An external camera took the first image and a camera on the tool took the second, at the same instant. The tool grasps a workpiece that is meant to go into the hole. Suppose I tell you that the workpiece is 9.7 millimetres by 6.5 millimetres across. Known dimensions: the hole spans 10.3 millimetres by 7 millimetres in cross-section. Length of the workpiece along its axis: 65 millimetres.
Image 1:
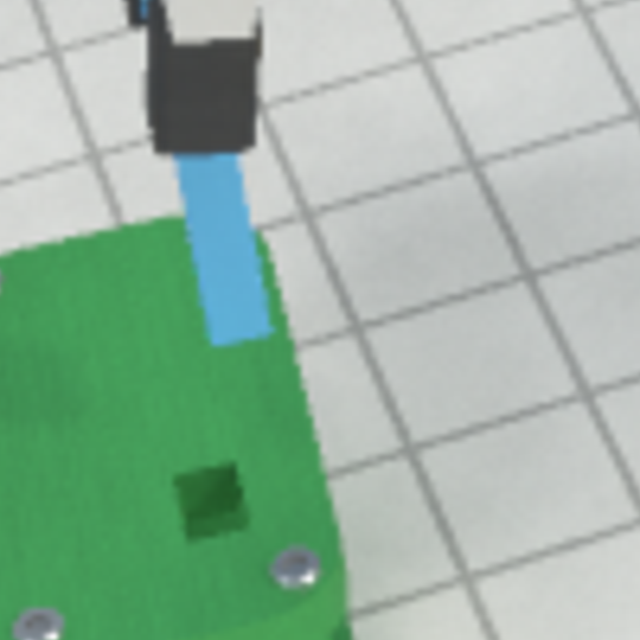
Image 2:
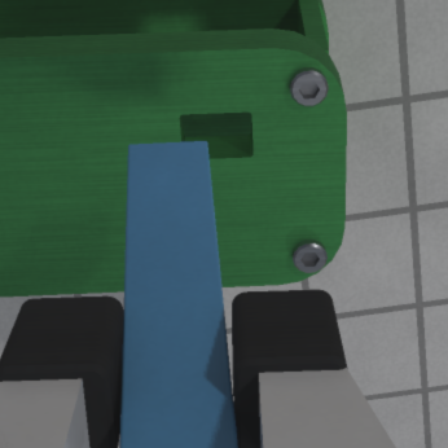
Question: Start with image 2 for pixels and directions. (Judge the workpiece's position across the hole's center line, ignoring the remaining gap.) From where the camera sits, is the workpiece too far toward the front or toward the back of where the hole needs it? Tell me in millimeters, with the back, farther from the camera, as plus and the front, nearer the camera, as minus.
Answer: -6.0 mm

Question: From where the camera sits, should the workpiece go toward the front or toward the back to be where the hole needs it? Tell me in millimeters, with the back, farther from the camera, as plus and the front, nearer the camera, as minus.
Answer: +6.0 mm

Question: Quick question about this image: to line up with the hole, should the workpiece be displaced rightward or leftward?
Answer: It should be displaced rightward.

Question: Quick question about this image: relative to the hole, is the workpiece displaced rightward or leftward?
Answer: It's displaced leftward.

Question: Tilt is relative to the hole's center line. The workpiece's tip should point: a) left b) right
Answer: b
